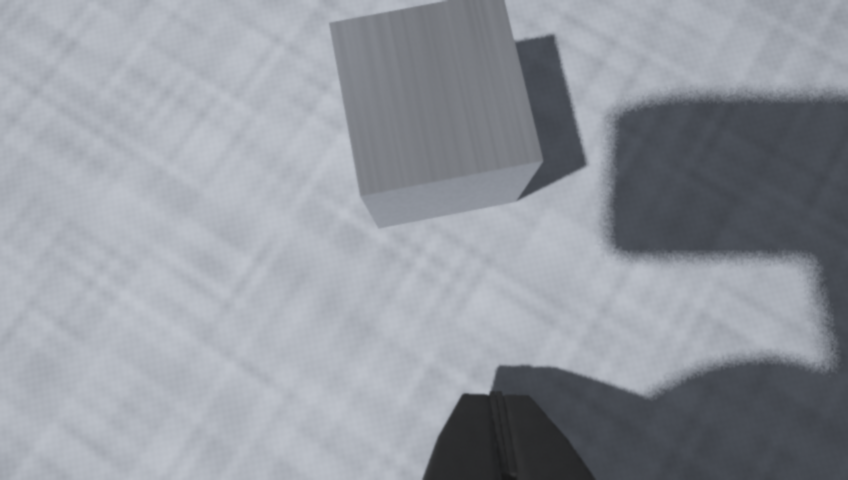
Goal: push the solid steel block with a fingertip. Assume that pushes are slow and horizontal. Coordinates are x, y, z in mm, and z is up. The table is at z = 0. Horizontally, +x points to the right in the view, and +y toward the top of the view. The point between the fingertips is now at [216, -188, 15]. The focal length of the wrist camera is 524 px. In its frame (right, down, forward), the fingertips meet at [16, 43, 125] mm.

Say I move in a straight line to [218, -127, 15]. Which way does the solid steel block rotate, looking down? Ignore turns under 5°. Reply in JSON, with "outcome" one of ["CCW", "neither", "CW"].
{"outcome": "CCW"}
